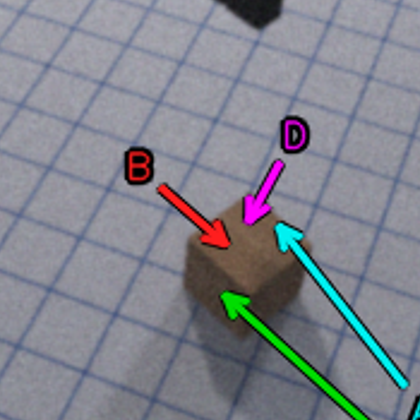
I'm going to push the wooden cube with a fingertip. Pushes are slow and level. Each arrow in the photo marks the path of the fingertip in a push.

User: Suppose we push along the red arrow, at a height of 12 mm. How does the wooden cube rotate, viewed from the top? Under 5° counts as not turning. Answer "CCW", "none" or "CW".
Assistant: none
